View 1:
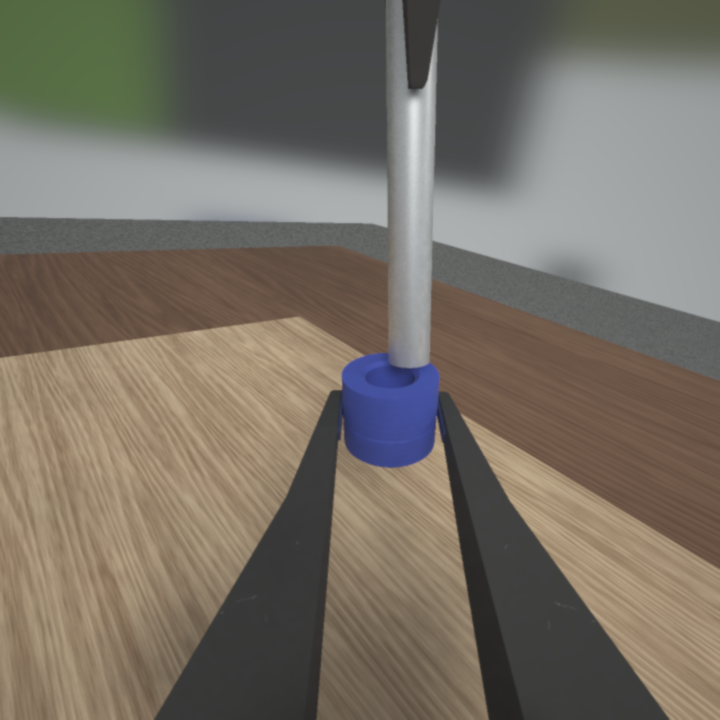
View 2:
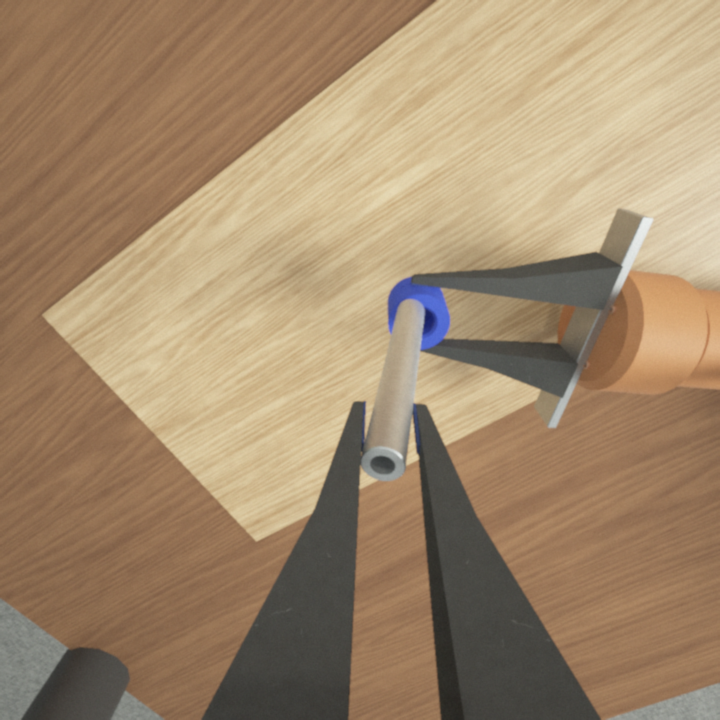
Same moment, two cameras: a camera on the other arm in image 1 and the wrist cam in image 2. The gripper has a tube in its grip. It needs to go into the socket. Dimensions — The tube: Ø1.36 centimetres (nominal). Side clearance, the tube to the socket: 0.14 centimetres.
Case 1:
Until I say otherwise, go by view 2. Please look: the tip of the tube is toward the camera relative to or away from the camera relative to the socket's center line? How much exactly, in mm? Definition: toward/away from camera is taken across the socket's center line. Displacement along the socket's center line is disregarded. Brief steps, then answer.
View 2: tip at [410, 311], socket at [419, 323]
View 1: tip at [408, 361], socket at [390, 373]
Let g be the gap along the axis, d the offset away from view 2's camera, and s the offset to the right in view 2
s ≈ -3.1 mm
In view 2 it looks -6.3 mm out along the axis: 0.46 g + 0.89 d + 0.01 s = -6.3
In view 1 it looks 4.3 mm out along the axis: 0.88 g - 0.18 d - 0.44 s = 4.3
Solving: g = 1.7 mm, d = -7.9 mm
So: toward, 7.9 mm
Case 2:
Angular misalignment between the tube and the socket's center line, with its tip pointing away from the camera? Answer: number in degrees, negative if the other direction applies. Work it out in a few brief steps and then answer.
Tip at [410, 311]
50 mm back along its center line: [401, 363]
If it were straight, that would be at [418, 364]
The difference has a component of 3.6 px toward the camera
At about 2.1 px/mm, that's 3.6 / 2.1 = 1.7 mm
Its rear end leans asin(1.7 / 50) = 2° that way, so its tip points away from the camera
So: 2
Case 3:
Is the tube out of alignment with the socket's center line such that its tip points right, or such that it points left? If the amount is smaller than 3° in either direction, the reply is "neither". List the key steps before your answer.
Tip at [410, 311]
50 mm back along its center line: [401, 363]
If it were straight, that would be at [418, 364]
The difference has a component of 16.7 px left
At about 2.5 px/mm, that's 16.7 / 2.5 = 6.7 mm
Its rear end leans asin(6.7 / 50) = 8° that way, so its tip points right
So: right
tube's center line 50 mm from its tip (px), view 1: [410, 201]
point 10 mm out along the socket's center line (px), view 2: [420, 332]
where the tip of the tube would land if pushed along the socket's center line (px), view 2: [410, 310]
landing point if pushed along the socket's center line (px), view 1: [408, 365]
